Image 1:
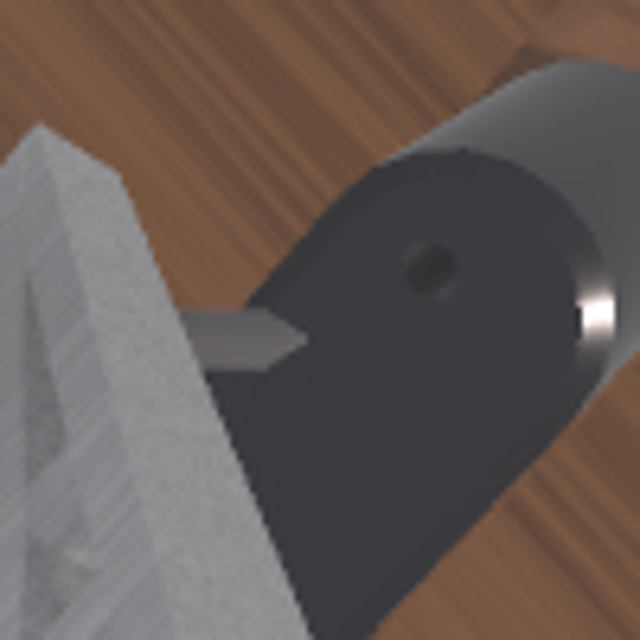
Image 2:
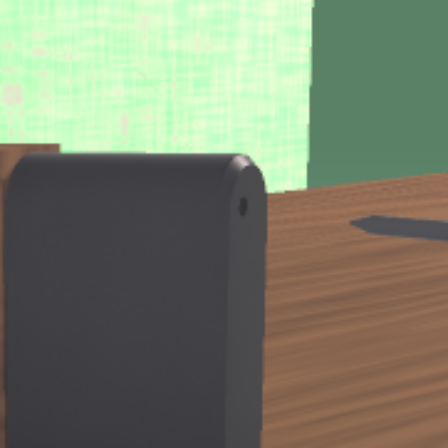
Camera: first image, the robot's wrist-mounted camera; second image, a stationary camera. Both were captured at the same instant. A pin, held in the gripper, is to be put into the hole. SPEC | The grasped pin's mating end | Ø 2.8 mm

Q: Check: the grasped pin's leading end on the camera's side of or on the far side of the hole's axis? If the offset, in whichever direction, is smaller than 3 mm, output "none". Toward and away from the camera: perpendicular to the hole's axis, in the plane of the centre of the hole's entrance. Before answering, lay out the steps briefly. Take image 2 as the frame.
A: Image 2: tip at (349, 222), hole at (243, 206)
Image 1: tip at (302, 339), hole at (430, 270)
Let g be the gap along the axis, d the offset away from image 2's camera, and s the offset downward in image 2
s ≈ 1.9 mm
In image 2 it looks 15.4 mm out along the axis: 0.93 g + 0.38 d = 15.4
In image 1 it looks -1.2 mm across the axis (down is positive): 1.0 d + 0.07 s = -1.2
Solving: g = 17.1 mm, d = -1.3 mm
So: none

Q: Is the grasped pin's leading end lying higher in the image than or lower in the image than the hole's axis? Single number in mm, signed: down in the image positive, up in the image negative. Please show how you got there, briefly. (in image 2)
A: Tip at (349, 222), hole at (243, 206)
Gap along the axis ≈ 17.2 mm
Pushed straight in, it lands at (239, 219)
Its miss has a component of 12.4 px down in the image
Scale that way ≈ 6.67 px/mm
Offset = 12.4 / 6.67 = 1.9 mm
So: 1.9

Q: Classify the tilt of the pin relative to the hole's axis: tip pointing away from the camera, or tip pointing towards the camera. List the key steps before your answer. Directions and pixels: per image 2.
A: If it were straight, the pin would be seen about 71° from end-on
It's seen about 54° from end-on
Its tail end leans 71 - 54 = 17° towards the camera, so its tip points away from the camera
So: Away

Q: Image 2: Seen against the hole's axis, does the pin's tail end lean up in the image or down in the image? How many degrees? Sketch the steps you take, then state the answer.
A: Tip at (349, 222)
10 mm back along its center line: (407, 227)
If it were straight, that would be at (417, 224)
The difference has a component of 3.2 px down in the image
At about 7.11 px/mm, that's 3.2 / 7.11 = 0.5 mm
Its tail end leans asin(0.5 / 10) = 3° that way, so its tip points up in the image
So: 3 degrees down
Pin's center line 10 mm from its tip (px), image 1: (198, 339)
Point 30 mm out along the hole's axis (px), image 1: (272, 393)
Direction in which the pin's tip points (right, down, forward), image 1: [0.53, -0.05, 0.85]
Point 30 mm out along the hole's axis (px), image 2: (441, 212)
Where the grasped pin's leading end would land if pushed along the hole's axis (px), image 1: (390, 273)
